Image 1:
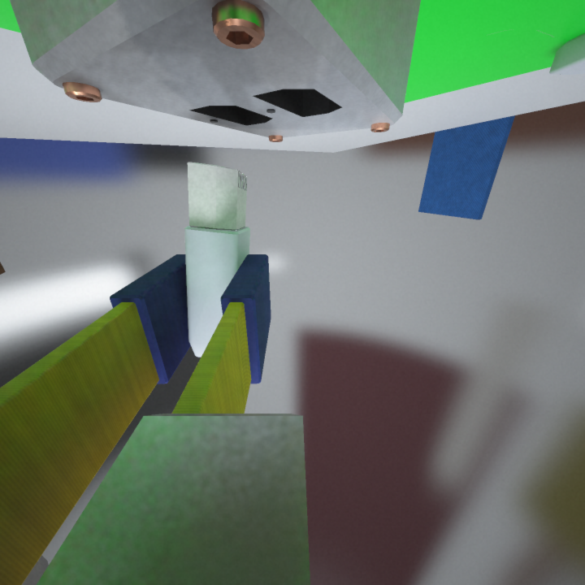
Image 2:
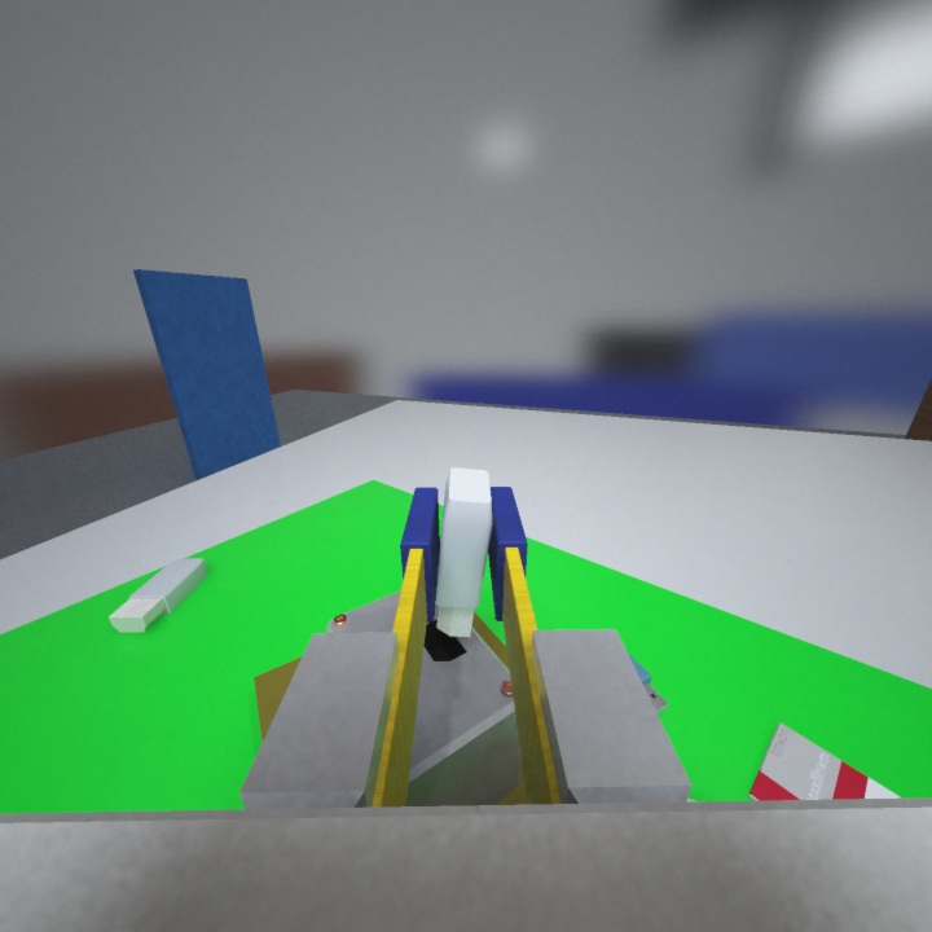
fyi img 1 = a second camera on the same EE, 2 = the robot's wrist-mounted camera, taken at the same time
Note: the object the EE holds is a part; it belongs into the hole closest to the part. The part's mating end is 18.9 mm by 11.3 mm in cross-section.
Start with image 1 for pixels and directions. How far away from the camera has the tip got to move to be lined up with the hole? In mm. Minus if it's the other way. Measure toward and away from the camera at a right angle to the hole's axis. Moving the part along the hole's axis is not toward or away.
-1.7
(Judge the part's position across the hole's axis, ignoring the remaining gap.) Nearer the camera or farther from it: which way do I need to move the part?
Nearer the camera.
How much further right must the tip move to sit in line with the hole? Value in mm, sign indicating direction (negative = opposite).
+5.2
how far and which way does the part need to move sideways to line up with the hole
5.2 mm right
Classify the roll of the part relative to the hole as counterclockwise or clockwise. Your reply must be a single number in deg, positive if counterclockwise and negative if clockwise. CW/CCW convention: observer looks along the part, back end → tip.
-32
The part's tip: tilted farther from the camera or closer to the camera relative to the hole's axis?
Farther
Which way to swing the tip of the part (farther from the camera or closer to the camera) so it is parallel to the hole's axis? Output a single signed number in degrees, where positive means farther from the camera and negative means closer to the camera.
-5
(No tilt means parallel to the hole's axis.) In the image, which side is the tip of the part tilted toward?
Right
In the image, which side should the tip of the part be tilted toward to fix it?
Left
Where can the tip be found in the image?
(222, 170)
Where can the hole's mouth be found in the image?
(237, 115)
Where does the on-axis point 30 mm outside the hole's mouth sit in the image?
(247, 236)
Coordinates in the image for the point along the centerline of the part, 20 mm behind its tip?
(221, 244)
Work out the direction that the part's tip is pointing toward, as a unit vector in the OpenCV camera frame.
[0.11, -0.94, -0.32]
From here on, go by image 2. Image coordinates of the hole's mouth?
(439, 640)
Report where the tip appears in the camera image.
(453, 613)
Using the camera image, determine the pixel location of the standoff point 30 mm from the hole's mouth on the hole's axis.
(436, 573)
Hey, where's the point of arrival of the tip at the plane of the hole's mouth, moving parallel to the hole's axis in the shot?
(454, 639)
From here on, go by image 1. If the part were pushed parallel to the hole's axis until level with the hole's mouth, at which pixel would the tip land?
(216, 116)
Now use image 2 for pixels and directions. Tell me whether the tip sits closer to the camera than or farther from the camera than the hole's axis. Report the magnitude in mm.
0.2 mm farther
